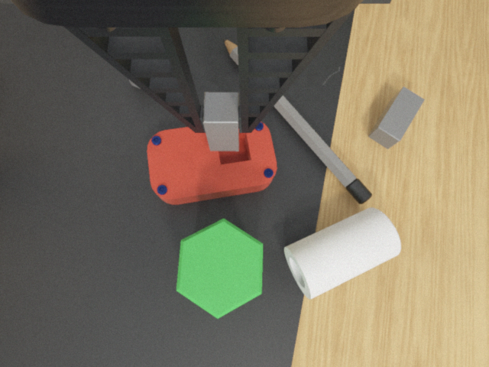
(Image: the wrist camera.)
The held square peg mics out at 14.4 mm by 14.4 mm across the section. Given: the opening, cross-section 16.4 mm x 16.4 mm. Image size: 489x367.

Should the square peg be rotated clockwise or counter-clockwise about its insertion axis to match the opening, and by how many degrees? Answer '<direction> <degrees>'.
counter-clockwise 10

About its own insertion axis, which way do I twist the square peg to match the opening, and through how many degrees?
Counterclockwise, through 10 degrees.

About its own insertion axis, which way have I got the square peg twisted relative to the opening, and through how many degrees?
Clockwise, through 10 degrees.

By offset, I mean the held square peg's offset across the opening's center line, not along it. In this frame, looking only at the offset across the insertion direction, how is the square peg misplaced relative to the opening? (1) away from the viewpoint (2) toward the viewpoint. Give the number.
1

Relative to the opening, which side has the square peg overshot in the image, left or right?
Left

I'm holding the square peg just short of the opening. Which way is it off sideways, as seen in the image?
Left.

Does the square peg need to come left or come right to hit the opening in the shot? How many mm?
Right, 4.7 mm

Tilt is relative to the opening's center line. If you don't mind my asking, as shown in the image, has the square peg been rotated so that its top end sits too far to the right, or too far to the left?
Its top end sits 3° too far to the left.

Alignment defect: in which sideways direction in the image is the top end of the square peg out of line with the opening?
Left
